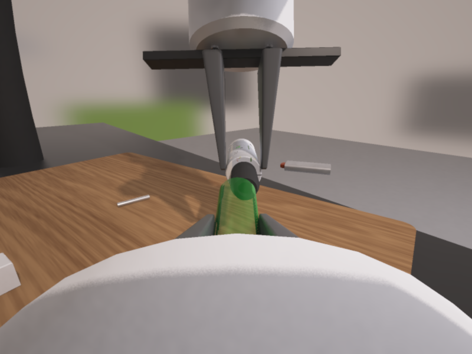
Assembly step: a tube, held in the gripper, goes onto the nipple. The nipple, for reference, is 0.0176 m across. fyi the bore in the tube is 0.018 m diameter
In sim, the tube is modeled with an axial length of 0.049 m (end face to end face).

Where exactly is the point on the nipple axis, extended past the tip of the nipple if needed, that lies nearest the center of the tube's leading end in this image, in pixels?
(245, 192)
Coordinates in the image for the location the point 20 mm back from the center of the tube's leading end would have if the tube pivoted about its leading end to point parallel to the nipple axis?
(237, 209)
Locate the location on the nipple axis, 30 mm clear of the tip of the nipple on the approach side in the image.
(247, 214)
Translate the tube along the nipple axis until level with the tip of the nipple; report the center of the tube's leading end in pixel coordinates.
(237, 189)
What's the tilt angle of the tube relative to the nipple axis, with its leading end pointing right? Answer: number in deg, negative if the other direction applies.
1
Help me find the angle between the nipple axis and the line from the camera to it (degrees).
22
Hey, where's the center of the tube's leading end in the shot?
(237, 193)
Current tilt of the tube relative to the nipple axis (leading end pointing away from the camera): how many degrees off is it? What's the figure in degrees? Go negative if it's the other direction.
-9
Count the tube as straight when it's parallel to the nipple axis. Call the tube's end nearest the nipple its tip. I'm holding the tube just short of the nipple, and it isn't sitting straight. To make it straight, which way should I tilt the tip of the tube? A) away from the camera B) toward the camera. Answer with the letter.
A
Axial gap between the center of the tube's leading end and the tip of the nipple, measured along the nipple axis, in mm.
5 mm
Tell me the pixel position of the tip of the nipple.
(245, 189)
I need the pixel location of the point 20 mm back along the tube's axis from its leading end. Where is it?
(237, 215)
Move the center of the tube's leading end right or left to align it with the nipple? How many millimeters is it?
5 mm right
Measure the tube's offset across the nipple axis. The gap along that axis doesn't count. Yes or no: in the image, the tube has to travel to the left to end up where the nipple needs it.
No
